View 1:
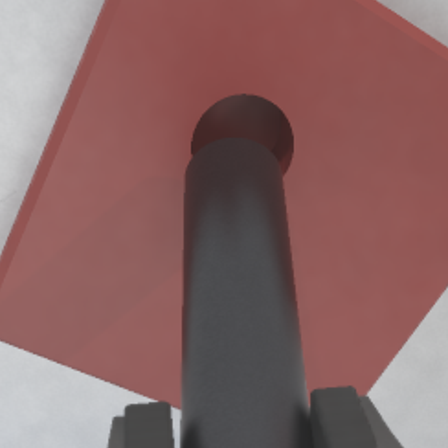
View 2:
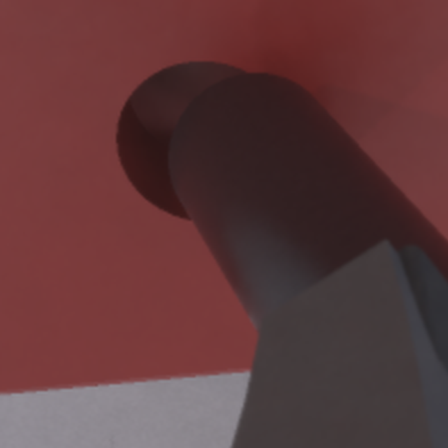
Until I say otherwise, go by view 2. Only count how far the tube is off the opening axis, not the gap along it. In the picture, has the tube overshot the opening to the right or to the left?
It has overshot to the right.

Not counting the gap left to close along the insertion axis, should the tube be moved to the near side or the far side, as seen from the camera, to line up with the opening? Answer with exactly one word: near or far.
far

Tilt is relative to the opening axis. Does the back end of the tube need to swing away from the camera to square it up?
Yes

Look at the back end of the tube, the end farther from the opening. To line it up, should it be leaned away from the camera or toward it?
Away

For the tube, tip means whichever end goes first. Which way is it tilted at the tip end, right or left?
left

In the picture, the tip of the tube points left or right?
left
